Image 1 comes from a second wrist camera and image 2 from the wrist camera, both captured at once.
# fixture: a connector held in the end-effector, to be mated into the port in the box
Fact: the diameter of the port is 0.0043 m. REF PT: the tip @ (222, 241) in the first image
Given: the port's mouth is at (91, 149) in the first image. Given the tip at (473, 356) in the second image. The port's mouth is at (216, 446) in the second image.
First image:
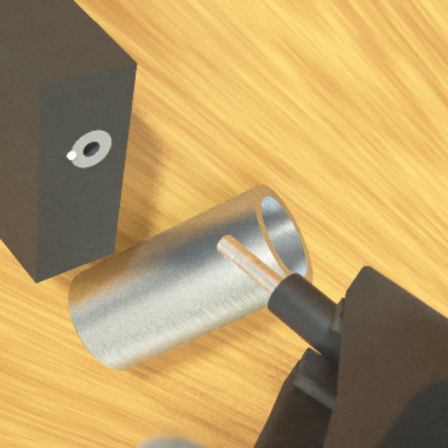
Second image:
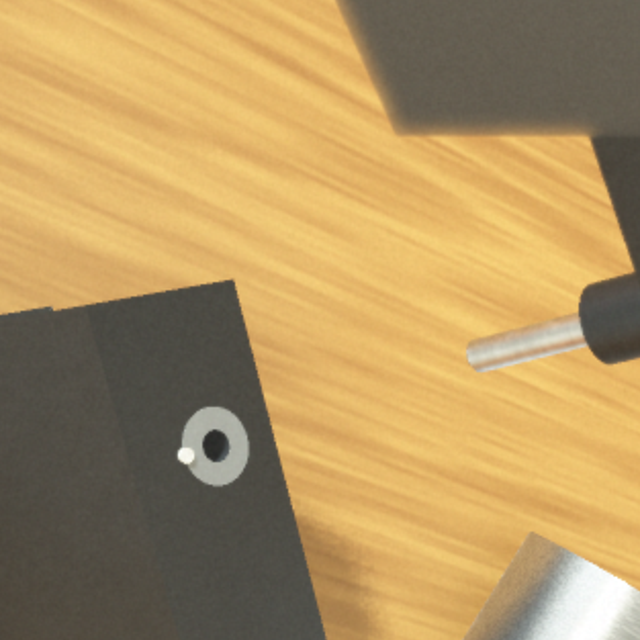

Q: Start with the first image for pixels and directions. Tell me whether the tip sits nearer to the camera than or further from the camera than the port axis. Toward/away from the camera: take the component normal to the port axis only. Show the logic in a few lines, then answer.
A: The first image: tip at (222, 241), port at (91, 149)
The second image: tip at (473, 356), port at (216, 446)
Let g be the gap along the axis, d the offset away from the first image's camera, and s the offset to the right in the first image
s ≈ 7.2 mm
In the first image it looks 29.8 mm out along the axis: 0.78 g + 0.63 d - 0.02 s = 29.8
In the second image it looks -7.4 mm across the axis (down is positive): 0.7 d - 0.71 s = -7.4
Solving: g = 41.0 mm, d = -3.3 mm
So: nearer
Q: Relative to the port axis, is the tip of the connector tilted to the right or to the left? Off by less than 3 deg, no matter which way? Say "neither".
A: left
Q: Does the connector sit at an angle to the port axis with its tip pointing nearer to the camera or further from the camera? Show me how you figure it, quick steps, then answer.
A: If it were straight, the connector would be seen about 62° from end-on
It's seen about 60° from end-on
Its rear end leans 62 - 60 = 2° nearer to the camera, so its tip points further from the camera
So: further
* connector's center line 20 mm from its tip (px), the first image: (291, 298)
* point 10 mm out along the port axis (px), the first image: (116, 176)
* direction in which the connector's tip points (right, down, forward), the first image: [-0.73, -0.58, 0.36]
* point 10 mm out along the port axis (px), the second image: (271, 440)
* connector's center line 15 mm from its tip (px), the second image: (580, 329)
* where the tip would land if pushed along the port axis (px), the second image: (226, 388)
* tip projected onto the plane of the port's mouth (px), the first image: (108, 120)
